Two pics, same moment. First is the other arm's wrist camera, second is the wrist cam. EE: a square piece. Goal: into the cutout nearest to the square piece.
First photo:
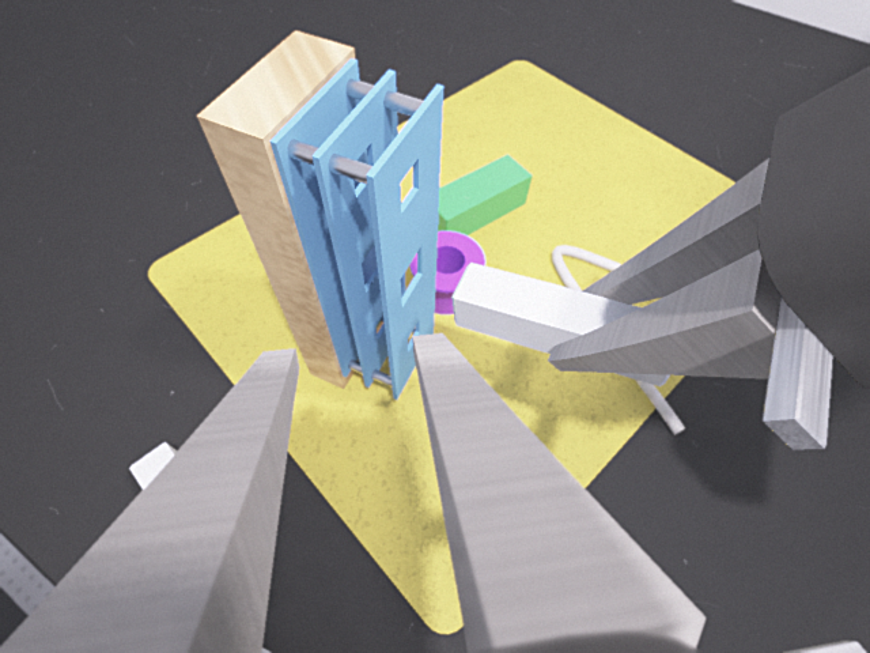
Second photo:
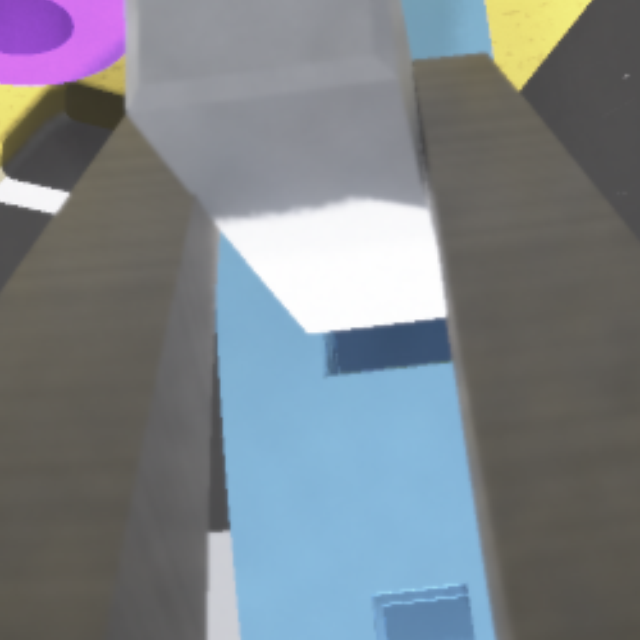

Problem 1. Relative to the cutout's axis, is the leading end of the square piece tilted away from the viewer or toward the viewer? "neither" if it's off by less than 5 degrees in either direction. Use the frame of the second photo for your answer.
Away
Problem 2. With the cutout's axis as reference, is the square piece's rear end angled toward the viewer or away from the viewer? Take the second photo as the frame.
Toward
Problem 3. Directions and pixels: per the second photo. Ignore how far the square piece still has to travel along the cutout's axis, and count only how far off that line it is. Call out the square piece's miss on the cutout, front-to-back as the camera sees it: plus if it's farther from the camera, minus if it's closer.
-0.8 mm
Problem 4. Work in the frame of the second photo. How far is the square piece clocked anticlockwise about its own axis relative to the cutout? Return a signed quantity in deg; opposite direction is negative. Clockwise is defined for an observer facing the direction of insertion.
0
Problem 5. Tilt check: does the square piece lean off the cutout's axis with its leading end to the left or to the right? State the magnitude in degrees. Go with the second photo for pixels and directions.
3 degrees right
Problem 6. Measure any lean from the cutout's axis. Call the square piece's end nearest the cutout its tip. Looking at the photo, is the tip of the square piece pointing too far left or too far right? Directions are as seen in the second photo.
It's pointing too far right.
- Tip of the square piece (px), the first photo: (460, 294)
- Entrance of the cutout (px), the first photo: (412, 276)
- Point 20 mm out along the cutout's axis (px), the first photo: (461, 295)
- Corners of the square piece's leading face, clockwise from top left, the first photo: (467, 266), (468, 291), (454, 320), (452, 296)
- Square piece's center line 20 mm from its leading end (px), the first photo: (513, 308)
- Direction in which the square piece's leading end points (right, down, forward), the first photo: [-0.92, -0.28, 0.28]
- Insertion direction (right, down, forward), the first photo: [-0.91, -0.37, 0.19]
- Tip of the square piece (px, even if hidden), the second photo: (373, 257)
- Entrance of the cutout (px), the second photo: (385, 305)
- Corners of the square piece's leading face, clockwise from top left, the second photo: (307, 207), (426, 192), (441, 309), (319, 324)
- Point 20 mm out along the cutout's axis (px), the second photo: (371, 250)
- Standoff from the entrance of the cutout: 19.6 mm
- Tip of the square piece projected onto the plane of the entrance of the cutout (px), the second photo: (386, 310)
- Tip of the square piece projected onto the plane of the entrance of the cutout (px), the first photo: (412, 275)
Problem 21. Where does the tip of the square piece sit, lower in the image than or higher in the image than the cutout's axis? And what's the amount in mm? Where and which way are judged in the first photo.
0.4 mm higher
